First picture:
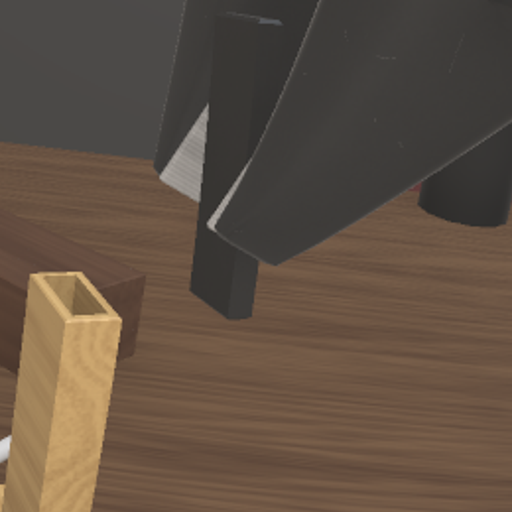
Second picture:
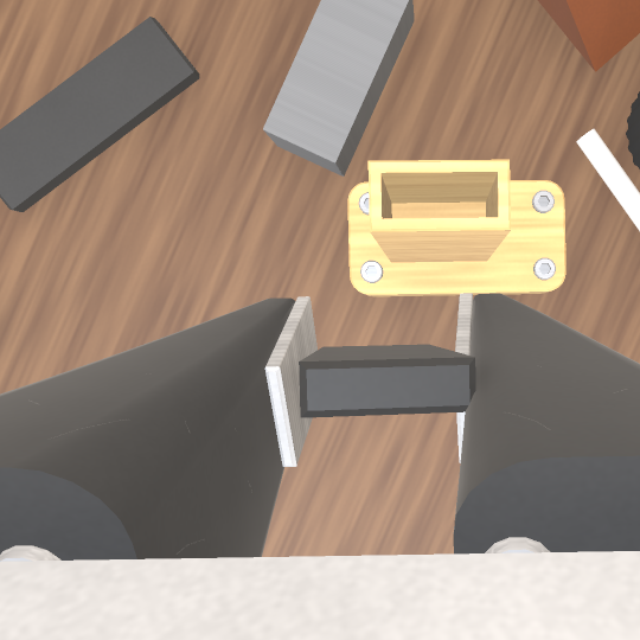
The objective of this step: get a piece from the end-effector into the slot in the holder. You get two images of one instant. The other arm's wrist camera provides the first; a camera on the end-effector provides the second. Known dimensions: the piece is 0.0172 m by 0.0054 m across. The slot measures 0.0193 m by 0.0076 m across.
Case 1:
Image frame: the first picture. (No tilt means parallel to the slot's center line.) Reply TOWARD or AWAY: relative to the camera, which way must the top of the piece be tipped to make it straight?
TOWARD
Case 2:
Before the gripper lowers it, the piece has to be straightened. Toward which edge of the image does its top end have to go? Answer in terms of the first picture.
Right
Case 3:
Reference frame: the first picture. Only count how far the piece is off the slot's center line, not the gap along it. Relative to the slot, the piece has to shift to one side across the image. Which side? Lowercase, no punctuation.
left
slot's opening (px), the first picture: [74, 294]
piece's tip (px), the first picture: [219, 306]
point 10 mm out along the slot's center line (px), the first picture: [80, 248]
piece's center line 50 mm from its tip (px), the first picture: [245, 56]
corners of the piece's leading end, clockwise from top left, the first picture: [193, 294], [210, 293], [246, 319], [228, 320]
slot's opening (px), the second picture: [440, 195]
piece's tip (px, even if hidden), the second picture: [376, 362]
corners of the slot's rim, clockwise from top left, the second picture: [380, 172], [497, 171], [498, 217], [381, 218]
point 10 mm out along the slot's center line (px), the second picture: [440, 185]
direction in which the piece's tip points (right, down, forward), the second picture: [-0.15, -0.03, 0.99]
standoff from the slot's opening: 0.9 mm
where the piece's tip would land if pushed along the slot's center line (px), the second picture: [377, 361]
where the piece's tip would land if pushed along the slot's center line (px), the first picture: [218, 310]
